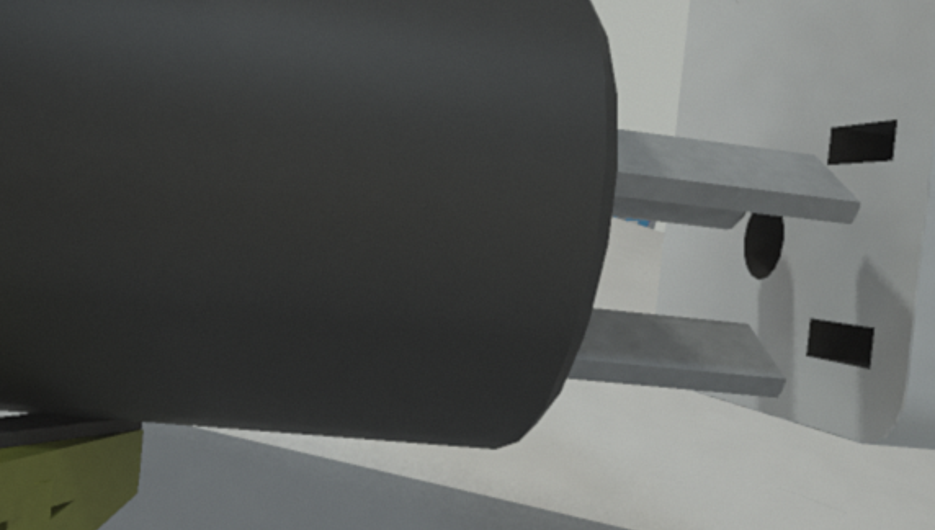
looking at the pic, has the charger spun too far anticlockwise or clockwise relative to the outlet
clockwise
